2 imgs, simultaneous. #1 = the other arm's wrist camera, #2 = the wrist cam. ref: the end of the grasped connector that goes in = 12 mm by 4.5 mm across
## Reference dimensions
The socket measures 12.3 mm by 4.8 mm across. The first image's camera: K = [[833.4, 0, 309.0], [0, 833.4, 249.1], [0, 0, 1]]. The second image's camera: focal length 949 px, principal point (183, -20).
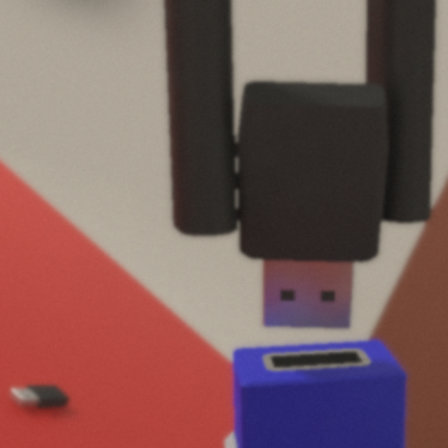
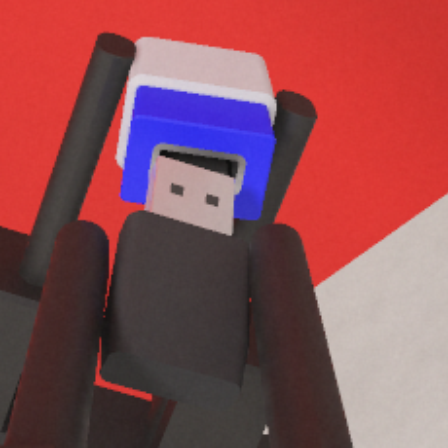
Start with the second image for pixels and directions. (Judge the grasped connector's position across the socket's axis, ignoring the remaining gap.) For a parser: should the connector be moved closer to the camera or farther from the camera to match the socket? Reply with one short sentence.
It should be moved farther from the camera.

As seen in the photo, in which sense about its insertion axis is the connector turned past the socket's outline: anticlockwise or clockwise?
clockwise

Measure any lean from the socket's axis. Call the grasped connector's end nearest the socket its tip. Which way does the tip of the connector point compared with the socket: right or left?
Right

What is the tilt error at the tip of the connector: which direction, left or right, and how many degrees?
Right, 5.9°

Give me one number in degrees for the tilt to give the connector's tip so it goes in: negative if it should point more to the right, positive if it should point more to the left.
+5.9°

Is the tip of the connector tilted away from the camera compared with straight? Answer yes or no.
no

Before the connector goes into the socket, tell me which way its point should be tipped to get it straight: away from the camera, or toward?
Away

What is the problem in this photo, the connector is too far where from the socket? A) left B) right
A

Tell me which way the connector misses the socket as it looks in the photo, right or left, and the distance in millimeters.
Left, 0.7 millimeters

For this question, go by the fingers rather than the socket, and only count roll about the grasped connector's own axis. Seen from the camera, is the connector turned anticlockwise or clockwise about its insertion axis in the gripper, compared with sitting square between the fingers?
Clockwise
